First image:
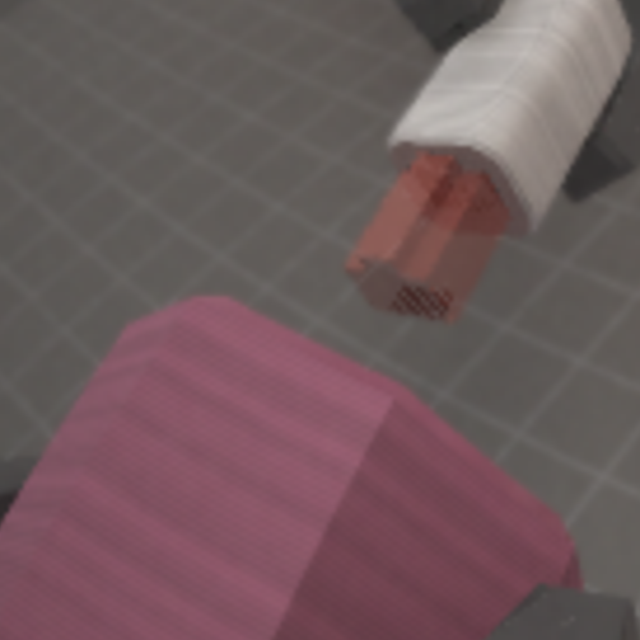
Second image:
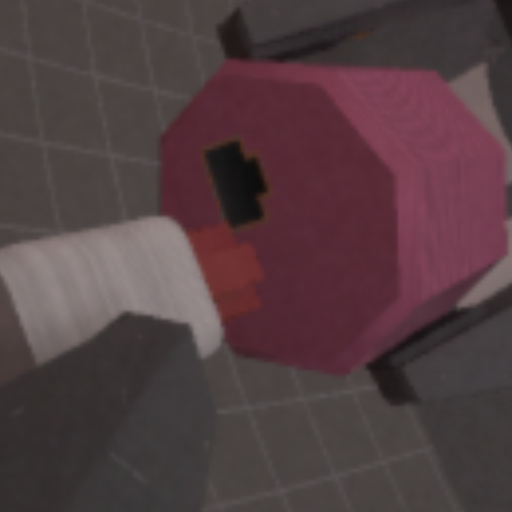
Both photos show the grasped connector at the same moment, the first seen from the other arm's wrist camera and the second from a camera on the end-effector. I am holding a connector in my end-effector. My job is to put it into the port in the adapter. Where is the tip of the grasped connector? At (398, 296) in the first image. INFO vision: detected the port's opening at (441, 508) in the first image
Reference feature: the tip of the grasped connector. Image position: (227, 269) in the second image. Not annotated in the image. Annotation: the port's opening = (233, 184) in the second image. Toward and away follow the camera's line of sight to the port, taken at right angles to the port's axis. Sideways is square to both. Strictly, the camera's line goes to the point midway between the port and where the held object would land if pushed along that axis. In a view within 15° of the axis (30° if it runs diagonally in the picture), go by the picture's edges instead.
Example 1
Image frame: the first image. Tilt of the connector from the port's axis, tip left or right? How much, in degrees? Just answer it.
2° right
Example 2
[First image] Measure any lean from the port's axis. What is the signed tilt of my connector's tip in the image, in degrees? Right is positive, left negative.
2°
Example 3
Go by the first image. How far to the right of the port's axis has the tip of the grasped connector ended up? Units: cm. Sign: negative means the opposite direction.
-1.3
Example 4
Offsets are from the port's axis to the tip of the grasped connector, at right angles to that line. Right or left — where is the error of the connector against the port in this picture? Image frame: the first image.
Left
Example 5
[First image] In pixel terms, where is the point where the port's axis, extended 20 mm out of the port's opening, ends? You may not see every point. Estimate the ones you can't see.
(523, 341)
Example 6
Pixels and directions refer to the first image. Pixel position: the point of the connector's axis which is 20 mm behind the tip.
(478, 158)
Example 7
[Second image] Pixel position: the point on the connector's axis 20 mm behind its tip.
(137, 299)
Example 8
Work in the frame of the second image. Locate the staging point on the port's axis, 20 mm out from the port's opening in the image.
(153, 195)
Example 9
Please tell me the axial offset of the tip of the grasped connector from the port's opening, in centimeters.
1.8
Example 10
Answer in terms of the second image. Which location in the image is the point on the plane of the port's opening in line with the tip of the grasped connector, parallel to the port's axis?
(294, 250)
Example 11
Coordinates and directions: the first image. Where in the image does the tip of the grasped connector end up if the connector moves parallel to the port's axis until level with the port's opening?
(314, 441)
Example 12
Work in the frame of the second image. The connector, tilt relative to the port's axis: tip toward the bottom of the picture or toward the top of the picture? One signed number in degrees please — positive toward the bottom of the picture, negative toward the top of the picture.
-2
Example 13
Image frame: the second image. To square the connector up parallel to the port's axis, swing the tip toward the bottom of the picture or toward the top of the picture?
down
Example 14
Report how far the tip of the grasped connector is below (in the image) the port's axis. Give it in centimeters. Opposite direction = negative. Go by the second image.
1.1
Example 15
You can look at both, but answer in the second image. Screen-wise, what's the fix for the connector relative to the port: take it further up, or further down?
Take it further up on the screen.
